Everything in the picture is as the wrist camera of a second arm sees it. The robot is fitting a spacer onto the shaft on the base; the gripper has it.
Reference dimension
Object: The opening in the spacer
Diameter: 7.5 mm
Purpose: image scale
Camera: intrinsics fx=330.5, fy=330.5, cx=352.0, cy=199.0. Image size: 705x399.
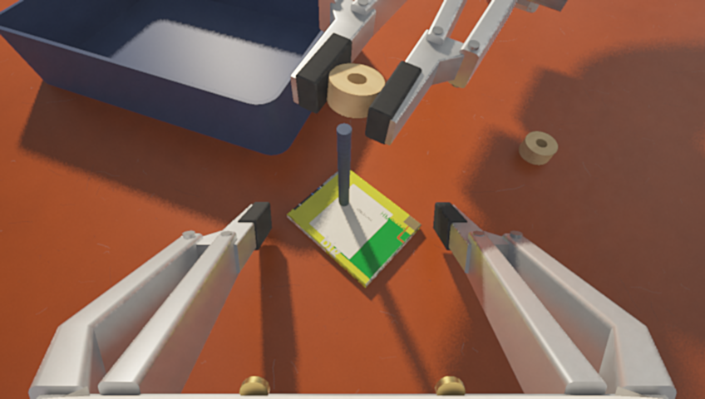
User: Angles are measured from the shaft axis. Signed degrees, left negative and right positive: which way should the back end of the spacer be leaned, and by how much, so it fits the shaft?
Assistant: -6°
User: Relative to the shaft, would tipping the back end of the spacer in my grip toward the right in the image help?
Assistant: No
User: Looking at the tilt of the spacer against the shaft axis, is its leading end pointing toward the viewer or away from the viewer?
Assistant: toward
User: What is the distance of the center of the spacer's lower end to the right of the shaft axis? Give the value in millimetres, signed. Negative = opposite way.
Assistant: +4
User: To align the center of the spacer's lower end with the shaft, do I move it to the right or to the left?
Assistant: left
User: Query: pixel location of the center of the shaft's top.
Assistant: [344, 129]
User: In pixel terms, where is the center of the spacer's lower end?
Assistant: [353, 102]
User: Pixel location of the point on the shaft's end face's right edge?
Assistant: [351, 129]
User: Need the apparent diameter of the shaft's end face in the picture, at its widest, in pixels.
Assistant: 15 px
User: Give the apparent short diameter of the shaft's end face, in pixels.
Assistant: 11 px
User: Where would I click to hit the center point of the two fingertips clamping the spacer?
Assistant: [341, 111]
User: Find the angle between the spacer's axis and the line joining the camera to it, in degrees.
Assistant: 56°
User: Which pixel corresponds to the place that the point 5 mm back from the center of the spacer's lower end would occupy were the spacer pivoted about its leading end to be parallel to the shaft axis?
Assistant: [353, 91]
